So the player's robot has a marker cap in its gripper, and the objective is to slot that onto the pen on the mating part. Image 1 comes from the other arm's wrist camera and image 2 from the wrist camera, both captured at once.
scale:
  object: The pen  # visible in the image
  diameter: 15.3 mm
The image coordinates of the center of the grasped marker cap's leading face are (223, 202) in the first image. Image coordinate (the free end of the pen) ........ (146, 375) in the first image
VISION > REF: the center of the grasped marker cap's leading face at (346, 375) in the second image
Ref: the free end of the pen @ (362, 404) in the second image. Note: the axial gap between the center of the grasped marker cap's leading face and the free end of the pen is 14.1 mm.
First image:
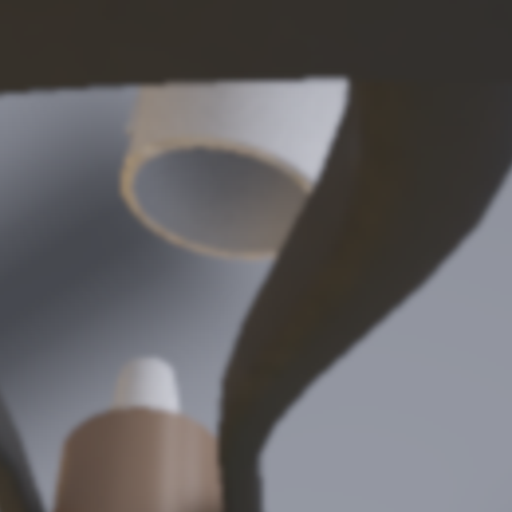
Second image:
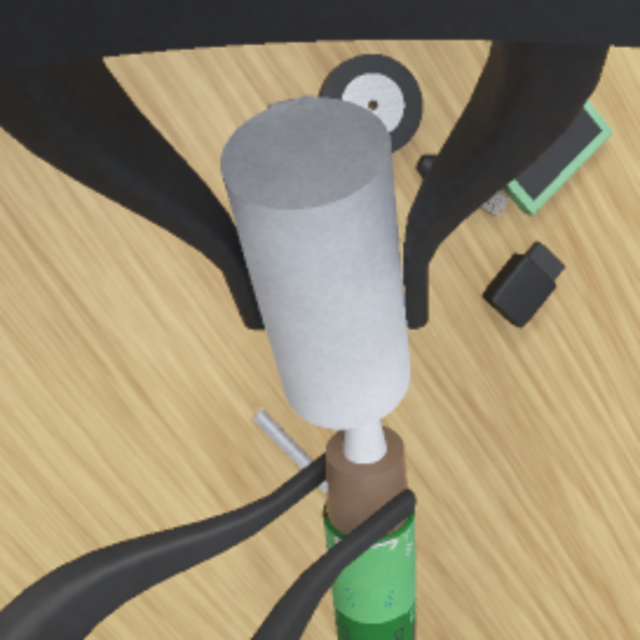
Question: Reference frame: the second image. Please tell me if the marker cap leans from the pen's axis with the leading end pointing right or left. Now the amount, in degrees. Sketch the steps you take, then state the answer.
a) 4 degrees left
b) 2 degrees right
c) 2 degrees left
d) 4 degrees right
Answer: Leading end at (346, 375)
30 mm back along its center line: (320, 234)
If it were straight, that would be at (334, 191)
The difference has a component of 15.9 px left
At about 7.98 px/mm, that's 15.9 / 7.98 = 2.0 mm
Its tail end leans asin(2.0 / 30) = 4° that way, so its leading end points right
Answer: d
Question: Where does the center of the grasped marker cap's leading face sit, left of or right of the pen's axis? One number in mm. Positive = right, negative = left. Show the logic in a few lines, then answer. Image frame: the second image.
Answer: Leading end at (346, 375), pen at (362, 404)
Gap along the axis ≈ 14.1 mm
Pushed straight on, it lands at (351, 446)
Its miss has a component of 13.7 px left
Scale that way ≈ 6.15 px/mm
Offset = 13.7 / 6.15 = 2.2 mm
Answer: -2.2
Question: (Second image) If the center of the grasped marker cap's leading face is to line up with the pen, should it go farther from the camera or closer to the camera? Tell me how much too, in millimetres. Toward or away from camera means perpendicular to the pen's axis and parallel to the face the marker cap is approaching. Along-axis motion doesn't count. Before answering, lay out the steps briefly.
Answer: The second image: leading end at (346, 375), pen at (362, 404)
The first image: leading end at (223, 202), pen at (146, 375)
Let g be the gap along the axis, d the offset away from the second image's camera, and s the offset to the right in the second image
s ≈ -2.2 mm
In the second image it looks 4.5 mm out along the axis: 0.78 g + 0.63 d + 0.01 s = 4.5
In the first image it looks 16.4 mm out along the axis: 0.74 g - 0.47 d - 0.49 s = 16.4
Solving: g = 14.1 mm, d = -10.3 mm
Answer: Farther, 10.3 mm
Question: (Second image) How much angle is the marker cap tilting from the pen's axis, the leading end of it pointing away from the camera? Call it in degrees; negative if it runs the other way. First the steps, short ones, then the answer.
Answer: If it were straight, the marker cap would be seen about 53° from end-on
It's seen about 36° from end-on
Its tail end leans 53 - 36 = 17° closer to the camera, so its leading end points farther from the camera
Answer: 17
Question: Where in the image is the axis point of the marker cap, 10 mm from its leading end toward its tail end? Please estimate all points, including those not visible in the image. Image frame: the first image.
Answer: (245, 119)
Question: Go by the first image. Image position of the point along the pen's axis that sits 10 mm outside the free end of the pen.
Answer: (151, 297)
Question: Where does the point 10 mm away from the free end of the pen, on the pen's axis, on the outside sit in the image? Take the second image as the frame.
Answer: (359, 356)
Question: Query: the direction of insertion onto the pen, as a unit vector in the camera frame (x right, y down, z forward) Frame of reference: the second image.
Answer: [0.00, 0.71, 0.71]
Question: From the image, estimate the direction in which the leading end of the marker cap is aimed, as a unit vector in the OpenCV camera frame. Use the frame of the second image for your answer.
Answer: [0.03, 0.46, 0.89]
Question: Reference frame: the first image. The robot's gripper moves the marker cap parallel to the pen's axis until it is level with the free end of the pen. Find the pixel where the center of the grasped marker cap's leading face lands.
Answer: (220, 310)
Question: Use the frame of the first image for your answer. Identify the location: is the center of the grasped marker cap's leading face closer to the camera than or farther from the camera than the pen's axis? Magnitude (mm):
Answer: Closer, 8.6 mm
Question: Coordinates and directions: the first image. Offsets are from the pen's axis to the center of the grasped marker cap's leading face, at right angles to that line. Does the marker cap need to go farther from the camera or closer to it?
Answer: Farther from the camera, by 8.6 mm.
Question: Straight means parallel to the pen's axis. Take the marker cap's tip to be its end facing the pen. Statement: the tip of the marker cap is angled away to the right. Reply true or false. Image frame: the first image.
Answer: false
